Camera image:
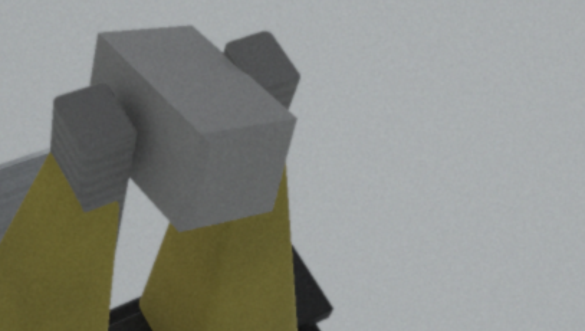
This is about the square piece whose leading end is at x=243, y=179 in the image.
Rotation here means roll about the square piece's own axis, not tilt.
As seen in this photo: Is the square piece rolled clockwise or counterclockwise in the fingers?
Clockwise
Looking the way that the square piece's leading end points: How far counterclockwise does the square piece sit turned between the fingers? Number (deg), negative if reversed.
14
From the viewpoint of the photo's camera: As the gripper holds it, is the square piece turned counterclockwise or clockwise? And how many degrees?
14° clockwise
